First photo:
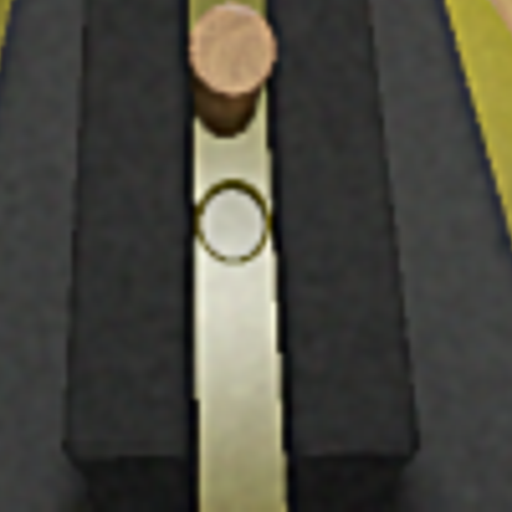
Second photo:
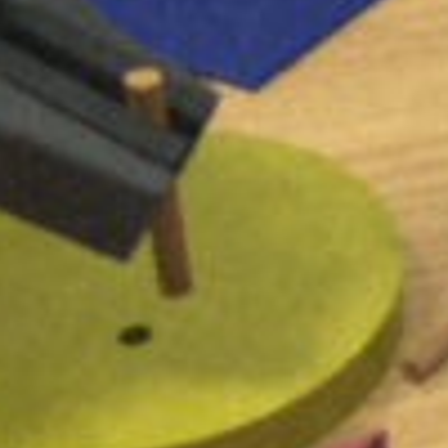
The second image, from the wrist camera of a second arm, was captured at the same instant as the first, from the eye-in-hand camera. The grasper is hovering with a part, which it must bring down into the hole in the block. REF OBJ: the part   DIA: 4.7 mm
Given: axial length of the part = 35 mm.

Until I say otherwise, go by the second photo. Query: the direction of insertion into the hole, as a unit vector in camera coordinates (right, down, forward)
[-0.02, 0.83, 0.55]
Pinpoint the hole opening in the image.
(133, 333)
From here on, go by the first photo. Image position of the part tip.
(224, 103)
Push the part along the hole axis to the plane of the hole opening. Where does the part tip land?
(224, 113)
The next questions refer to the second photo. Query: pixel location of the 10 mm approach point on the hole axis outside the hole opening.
(124, 279)
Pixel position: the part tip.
(176, 288)
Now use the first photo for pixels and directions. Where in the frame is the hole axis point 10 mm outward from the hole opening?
(234, 216)
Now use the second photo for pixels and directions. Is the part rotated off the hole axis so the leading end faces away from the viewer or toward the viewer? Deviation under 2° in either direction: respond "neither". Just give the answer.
neither
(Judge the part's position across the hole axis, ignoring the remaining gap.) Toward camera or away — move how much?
3 mm away from the camera.
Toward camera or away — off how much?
3 mm toward the camera.
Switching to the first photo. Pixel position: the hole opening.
(233, 221)
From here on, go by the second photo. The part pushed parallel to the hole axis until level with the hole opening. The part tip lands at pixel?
(183, 336)
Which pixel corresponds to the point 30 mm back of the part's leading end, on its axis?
(147, 109)
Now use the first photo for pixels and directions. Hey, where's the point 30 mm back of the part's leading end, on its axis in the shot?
(230, 57)
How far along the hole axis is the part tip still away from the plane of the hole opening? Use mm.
9 mm
